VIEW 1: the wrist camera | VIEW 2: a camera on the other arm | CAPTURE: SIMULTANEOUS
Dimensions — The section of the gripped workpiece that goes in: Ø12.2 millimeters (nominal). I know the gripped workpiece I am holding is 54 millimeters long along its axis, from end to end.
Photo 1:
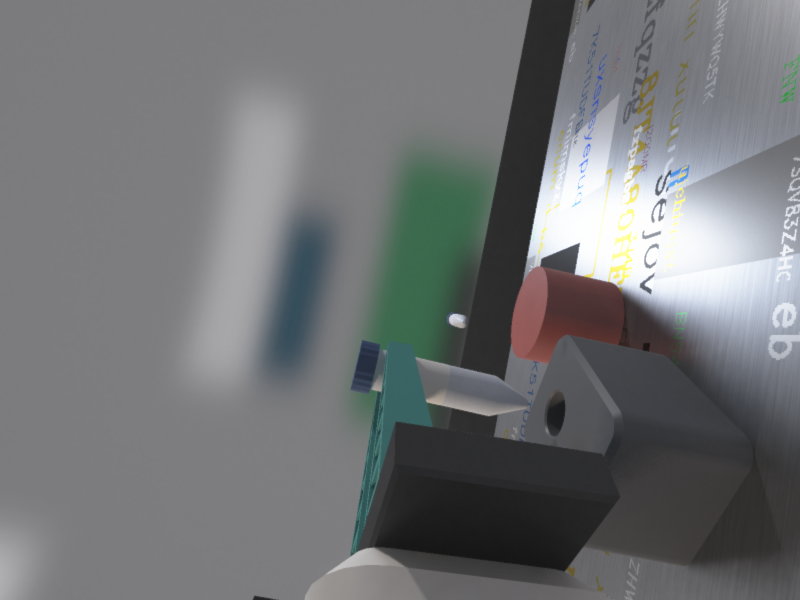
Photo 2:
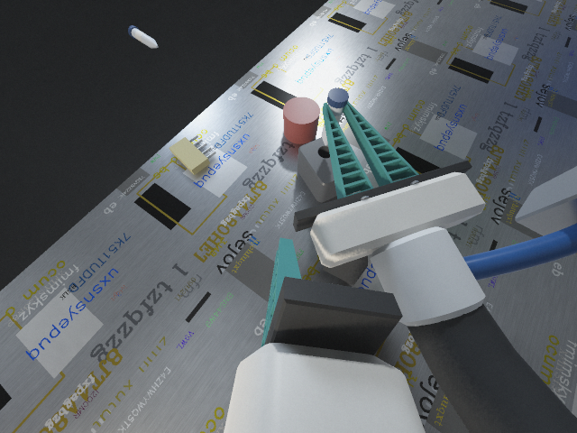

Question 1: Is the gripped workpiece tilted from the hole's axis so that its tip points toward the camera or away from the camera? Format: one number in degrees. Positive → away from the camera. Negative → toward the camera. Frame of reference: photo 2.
-0.9
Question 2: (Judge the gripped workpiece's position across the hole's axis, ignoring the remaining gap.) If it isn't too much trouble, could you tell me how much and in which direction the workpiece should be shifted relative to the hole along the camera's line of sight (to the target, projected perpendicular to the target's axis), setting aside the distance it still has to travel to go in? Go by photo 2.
1.5 mm toward the camera
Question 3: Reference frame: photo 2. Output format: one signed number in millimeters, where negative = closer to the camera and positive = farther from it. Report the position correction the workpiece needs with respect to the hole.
-1.5
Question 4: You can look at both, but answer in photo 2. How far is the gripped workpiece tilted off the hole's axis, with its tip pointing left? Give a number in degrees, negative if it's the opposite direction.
1.4
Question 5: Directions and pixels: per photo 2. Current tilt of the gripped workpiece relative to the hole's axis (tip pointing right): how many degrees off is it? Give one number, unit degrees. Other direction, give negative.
-1.4
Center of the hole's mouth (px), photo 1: (554, 413)
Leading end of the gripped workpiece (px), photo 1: (526, 403)
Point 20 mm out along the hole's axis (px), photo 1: (491, 400)
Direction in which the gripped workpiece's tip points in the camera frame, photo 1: [0.97, 0.23, 0.07]
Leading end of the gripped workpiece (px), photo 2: (326, 144)
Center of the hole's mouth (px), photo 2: (325, 152)
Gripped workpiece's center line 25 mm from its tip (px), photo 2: (331, 124)
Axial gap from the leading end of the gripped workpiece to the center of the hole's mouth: 8.7 mm
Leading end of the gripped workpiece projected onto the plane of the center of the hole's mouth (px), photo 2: (324, 150)
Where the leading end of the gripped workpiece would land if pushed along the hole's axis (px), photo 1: (553, 409)
